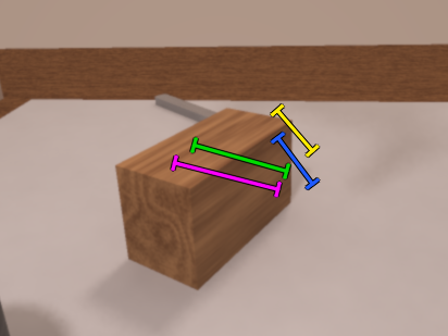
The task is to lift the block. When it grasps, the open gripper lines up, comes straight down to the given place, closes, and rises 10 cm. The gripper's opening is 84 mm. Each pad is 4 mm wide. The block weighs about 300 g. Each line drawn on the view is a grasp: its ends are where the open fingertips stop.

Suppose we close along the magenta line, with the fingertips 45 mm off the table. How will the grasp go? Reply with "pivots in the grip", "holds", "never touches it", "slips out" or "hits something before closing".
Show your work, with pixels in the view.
Open fingertips: (174, 162) and (277, 189)
Way in: clear.
The fingers overlap it by 25 mm from their tips.
Width at the pads: 58 mm
Once gripped, the pads press on it head-on.
Weight: about 300 g
Center of mass: (214, 186), 1 mm horizontally from the middle of where it's gripped
The pads can hold that.
Answer: holds
